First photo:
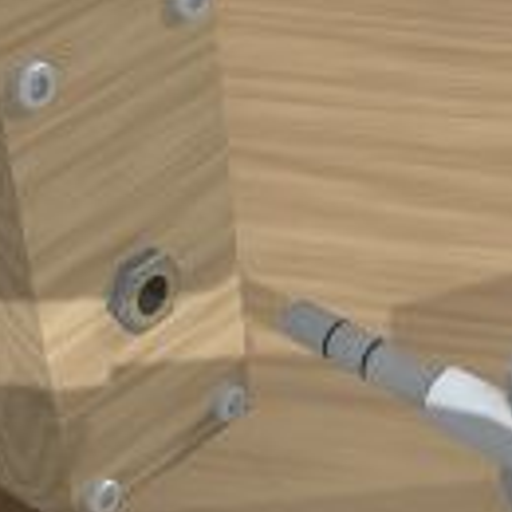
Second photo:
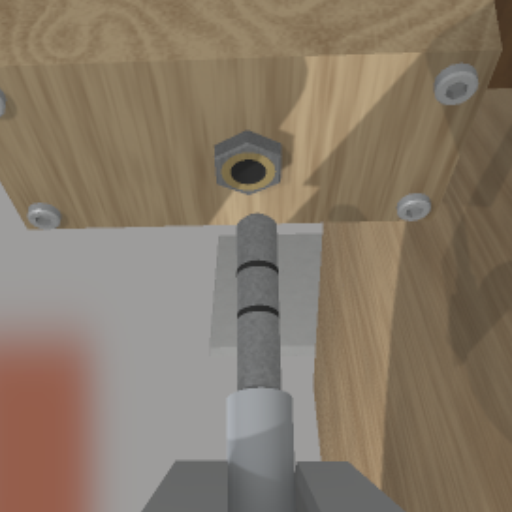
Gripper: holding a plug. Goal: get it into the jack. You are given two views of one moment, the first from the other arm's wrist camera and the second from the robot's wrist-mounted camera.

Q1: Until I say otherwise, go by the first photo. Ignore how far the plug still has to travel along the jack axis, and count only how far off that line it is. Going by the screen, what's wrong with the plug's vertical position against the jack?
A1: It's high

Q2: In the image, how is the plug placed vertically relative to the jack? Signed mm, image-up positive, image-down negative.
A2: +7 mm

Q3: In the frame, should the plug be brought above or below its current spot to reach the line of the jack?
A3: Below

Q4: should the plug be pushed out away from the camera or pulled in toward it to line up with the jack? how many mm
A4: pulled in toward the camera, 8 mm

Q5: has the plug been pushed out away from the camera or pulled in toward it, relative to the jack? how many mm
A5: pushed out away from the camera, 8 mm
